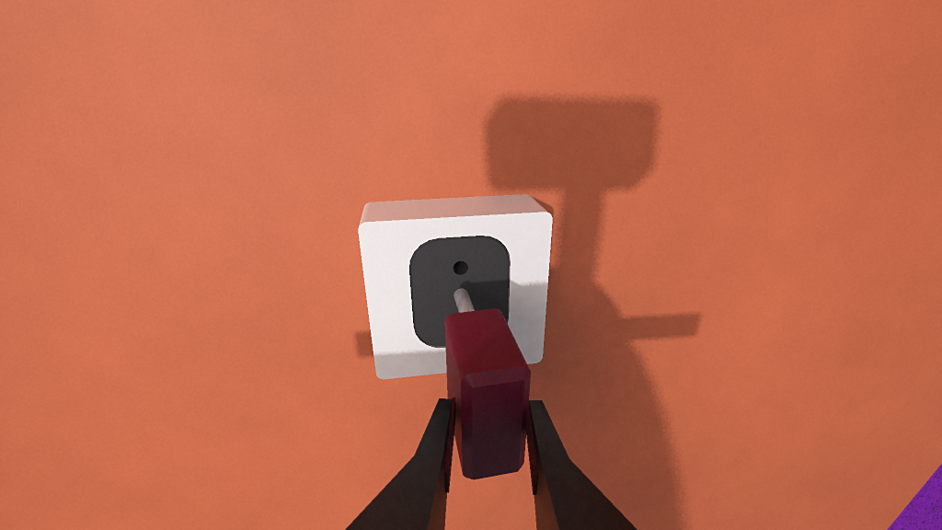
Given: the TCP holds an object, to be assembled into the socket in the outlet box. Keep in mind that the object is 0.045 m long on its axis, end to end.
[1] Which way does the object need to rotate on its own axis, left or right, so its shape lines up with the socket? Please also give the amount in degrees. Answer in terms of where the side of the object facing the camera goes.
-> 0.0°
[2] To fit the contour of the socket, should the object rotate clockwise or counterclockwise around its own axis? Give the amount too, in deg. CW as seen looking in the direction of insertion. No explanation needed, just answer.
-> 0.0°
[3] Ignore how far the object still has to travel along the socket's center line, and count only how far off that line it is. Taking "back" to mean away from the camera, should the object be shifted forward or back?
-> forward
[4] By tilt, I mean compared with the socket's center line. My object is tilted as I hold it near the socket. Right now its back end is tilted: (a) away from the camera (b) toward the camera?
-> a
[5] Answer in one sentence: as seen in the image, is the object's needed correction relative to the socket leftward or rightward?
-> Its needed correction is rightward.
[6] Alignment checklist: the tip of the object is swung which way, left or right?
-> left
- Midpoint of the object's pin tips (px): (461, 320)
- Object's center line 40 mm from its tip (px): (491, 415)
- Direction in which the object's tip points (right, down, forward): [-0.20, -0.44, 0.88]
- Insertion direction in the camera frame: [-0.15, -0.40, 0.90]
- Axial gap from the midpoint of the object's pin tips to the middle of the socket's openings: 7.4 mm
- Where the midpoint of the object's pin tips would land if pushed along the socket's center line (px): (458, 308)
